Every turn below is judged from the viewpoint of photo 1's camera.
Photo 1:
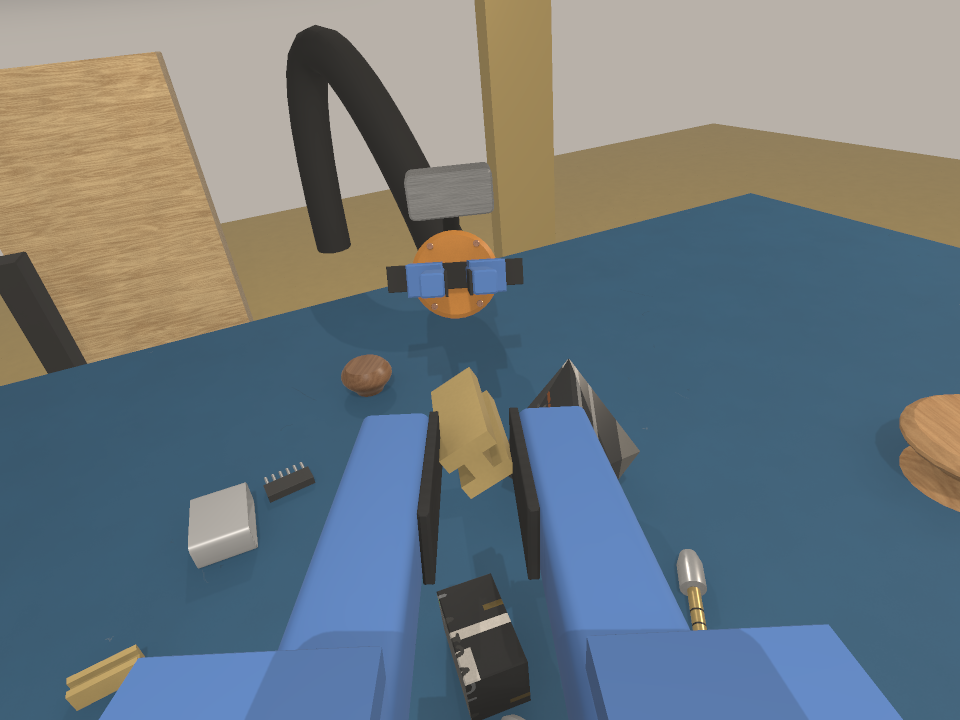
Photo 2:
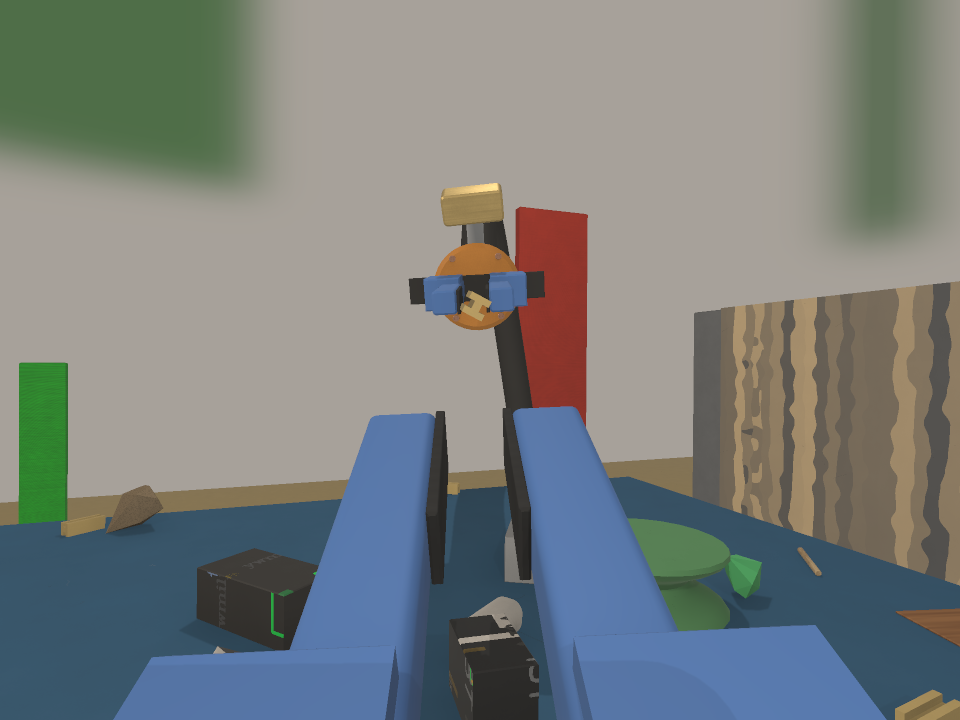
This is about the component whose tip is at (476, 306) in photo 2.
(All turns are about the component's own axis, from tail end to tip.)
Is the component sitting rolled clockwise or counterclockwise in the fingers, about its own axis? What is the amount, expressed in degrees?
Counterclockwise, 31°
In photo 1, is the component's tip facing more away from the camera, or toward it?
Away
